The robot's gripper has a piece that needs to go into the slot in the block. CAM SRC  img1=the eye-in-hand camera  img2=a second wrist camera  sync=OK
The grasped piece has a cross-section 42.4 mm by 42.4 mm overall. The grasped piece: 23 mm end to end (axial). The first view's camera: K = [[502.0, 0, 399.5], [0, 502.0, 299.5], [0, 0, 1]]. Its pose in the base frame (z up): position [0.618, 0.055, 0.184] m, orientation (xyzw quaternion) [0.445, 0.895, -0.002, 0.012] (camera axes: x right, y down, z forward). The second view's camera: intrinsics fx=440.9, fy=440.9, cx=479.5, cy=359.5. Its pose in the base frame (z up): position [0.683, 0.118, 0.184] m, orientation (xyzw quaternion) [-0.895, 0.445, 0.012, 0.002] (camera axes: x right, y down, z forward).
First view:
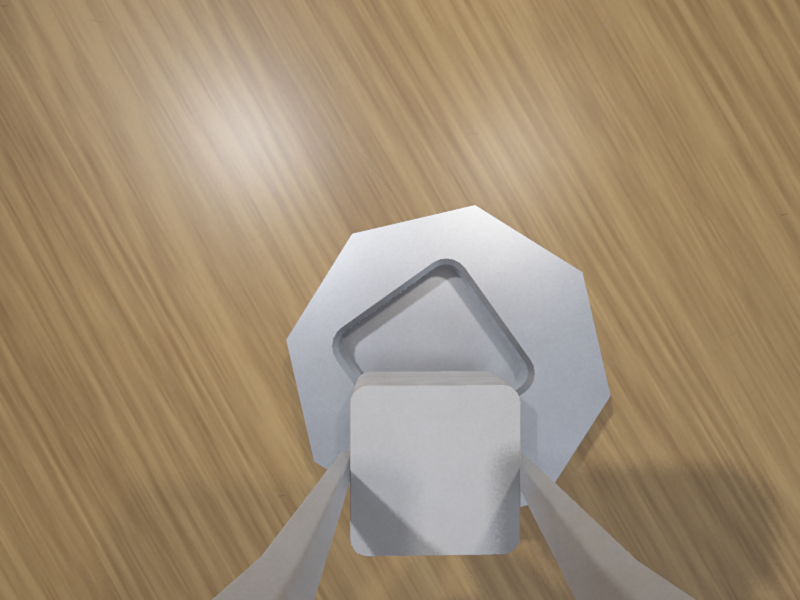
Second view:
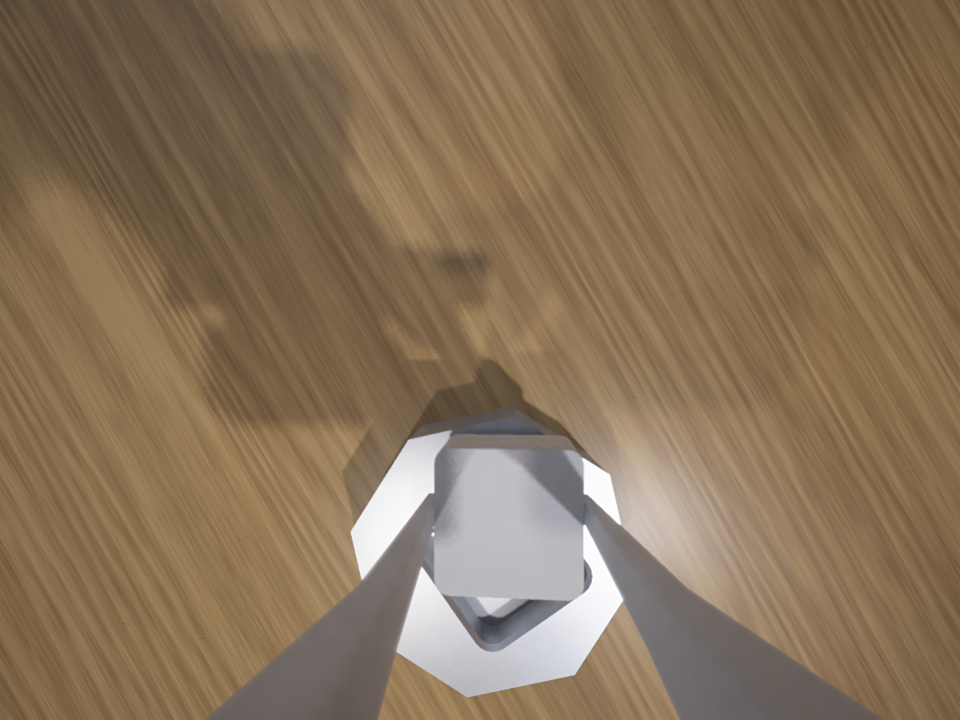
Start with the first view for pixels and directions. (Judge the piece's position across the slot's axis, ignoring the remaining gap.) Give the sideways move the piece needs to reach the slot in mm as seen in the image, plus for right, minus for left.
+1.6 mm
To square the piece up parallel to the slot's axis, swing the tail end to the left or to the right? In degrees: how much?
left, 3°
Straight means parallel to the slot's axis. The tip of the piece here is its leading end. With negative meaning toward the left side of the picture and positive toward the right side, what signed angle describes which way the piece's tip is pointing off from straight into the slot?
-3°
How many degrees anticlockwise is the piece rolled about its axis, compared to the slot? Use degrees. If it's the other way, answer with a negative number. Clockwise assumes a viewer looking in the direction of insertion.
-35
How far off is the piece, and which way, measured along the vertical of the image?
24.1 mm toward the bottom
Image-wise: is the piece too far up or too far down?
Too far down
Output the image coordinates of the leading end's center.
(427, 443)
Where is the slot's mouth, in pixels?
(432, 359)
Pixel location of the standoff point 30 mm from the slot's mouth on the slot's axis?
(438, 375)
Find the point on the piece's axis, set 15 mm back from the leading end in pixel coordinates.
(432, 459)
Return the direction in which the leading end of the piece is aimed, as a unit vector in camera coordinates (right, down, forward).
[-0.03, -0.01, 1.00]
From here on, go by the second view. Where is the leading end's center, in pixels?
(509, 497)
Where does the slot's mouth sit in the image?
(503, 564)
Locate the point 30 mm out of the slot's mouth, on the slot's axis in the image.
(507, 615)
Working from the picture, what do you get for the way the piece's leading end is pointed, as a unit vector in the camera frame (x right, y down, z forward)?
[0.07, -0.01, 1.00]
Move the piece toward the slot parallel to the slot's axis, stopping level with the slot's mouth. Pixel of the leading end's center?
(508, 494)
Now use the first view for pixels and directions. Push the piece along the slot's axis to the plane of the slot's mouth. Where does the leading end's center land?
(427, 439)
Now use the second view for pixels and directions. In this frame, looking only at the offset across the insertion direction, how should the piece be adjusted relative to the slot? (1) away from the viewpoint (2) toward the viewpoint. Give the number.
1
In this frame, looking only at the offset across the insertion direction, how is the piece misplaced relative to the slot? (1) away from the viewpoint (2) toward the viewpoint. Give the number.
2
